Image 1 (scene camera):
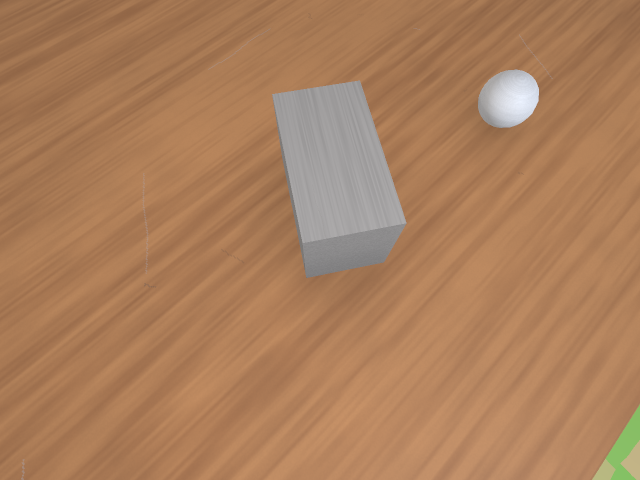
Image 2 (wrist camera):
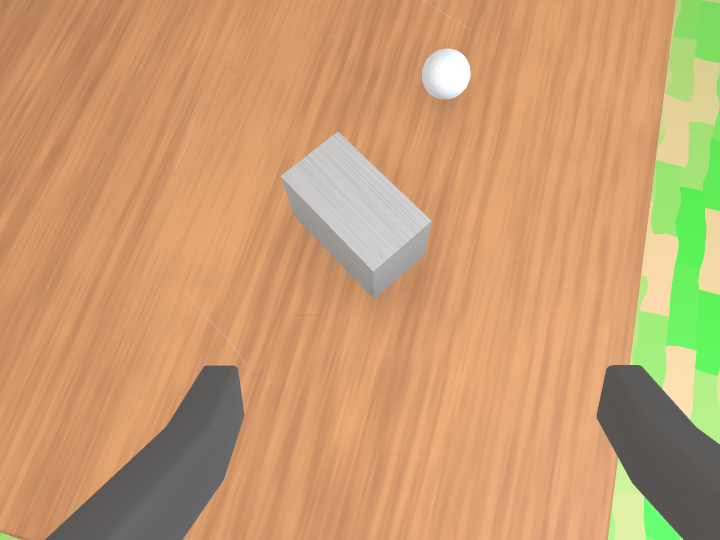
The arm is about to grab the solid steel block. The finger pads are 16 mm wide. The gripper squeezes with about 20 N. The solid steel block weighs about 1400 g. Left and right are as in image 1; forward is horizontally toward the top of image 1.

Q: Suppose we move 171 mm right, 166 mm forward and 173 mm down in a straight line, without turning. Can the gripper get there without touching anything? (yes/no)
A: yes
